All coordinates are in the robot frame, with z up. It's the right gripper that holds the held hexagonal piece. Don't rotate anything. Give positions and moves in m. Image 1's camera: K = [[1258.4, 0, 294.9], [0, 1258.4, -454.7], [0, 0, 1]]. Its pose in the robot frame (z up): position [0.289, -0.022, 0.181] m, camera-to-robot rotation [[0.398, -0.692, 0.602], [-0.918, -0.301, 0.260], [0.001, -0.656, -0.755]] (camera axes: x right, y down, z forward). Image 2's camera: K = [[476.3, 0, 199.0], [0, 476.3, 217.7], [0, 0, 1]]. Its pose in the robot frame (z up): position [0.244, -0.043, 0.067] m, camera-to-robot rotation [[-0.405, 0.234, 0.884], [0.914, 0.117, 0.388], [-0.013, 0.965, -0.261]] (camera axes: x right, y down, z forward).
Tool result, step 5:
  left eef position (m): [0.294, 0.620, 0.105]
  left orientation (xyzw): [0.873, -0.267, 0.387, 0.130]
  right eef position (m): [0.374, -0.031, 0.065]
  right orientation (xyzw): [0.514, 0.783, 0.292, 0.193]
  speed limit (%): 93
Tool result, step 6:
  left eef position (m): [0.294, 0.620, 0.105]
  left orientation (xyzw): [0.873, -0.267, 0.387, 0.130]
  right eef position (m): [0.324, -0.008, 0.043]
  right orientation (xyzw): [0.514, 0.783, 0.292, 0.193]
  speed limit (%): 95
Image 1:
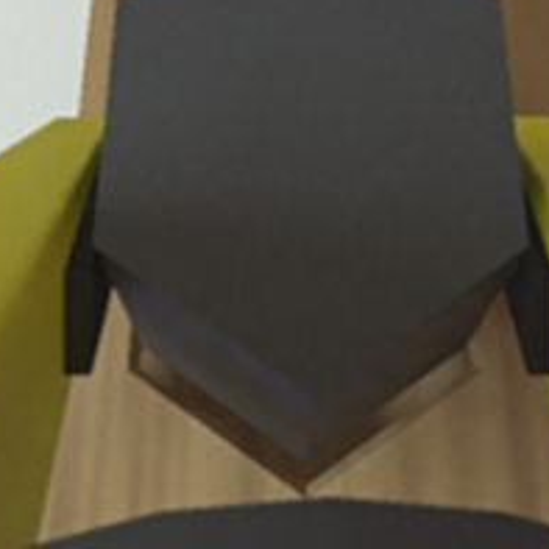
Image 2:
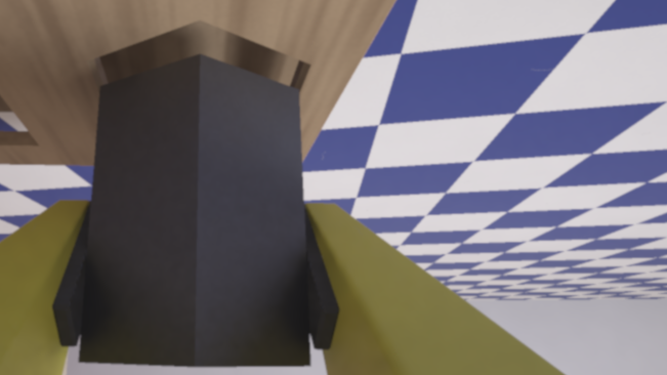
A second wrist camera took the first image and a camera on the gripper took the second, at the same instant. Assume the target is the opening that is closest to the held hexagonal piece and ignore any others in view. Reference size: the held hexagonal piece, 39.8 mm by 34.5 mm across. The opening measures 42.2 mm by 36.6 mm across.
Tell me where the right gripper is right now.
[0.324, -0.008, 0.043]
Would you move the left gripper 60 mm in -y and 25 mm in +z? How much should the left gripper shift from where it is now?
[0.000, -0.060, 0.025]
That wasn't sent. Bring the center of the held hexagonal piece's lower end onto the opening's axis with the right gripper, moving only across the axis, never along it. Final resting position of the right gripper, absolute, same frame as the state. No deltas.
[0.324, -0.008, 0.043]
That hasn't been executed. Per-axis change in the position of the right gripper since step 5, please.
[-0.050, 0.023, -0.022]
